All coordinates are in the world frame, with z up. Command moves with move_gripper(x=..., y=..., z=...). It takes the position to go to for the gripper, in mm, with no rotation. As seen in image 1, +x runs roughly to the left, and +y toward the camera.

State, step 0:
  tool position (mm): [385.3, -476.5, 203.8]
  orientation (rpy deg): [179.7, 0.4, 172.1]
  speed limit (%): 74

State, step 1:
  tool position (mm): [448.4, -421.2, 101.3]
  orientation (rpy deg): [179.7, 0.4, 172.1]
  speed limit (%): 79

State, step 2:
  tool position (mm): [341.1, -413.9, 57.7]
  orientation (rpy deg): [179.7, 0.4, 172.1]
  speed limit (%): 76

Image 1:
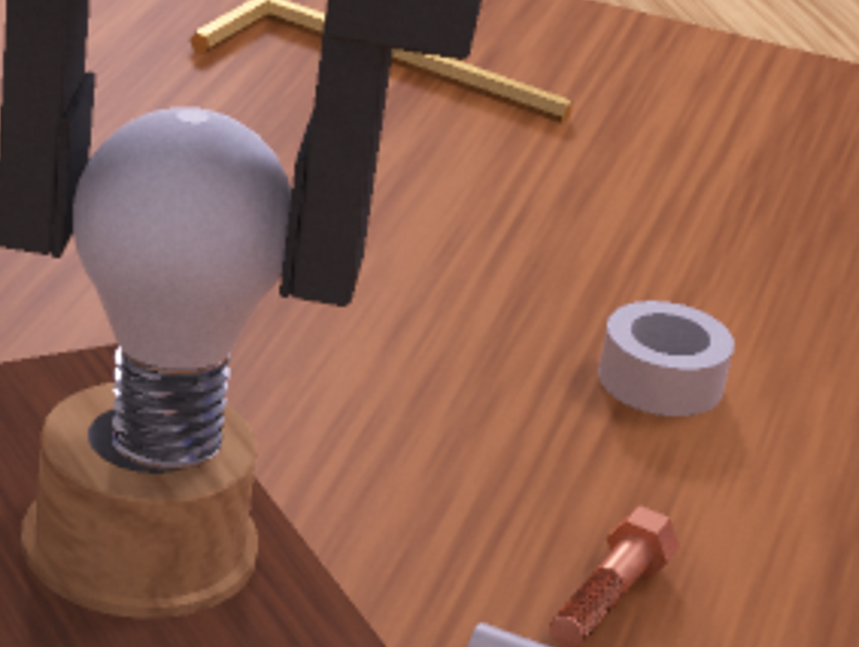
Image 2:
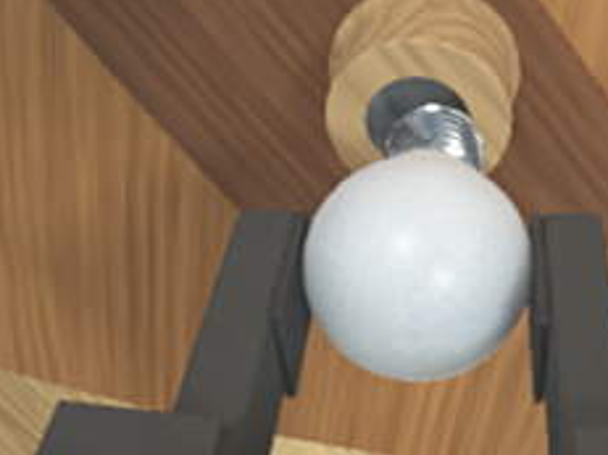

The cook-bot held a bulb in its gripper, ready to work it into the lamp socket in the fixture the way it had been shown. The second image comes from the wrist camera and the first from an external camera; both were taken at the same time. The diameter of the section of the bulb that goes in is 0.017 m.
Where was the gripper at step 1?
[448.4, -421.2, 101.3]
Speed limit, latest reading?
76%
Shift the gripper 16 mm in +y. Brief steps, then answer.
Now at [341.1, -413.9, 57.7]
Move by [0.0, 16.0, 0.0]
x: 341.1 + 0.0 = 341.1
y: -413.9 + 16.0 = -397.9
z: 57.7 + 0.0 = 57.7
Answer: move_gripper(x=341.1, y=-397.9, z=57.7)
